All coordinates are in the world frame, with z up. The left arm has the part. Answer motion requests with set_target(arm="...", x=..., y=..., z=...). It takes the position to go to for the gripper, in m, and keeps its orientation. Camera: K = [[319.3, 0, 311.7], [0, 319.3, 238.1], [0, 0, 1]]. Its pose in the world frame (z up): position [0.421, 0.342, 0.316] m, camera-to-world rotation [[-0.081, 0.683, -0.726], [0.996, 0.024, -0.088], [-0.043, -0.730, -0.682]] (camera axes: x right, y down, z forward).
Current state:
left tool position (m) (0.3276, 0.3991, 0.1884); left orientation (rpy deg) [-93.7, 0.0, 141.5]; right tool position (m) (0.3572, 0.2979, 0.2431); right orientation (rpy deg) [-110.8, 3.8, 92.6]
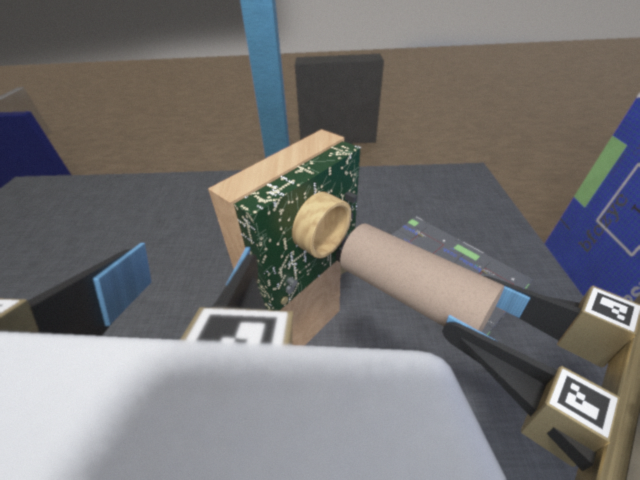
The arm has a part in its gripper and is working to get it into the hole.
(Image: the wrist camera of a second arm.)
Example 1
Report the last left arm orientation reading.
[-93.7, 0.0, 141.5]
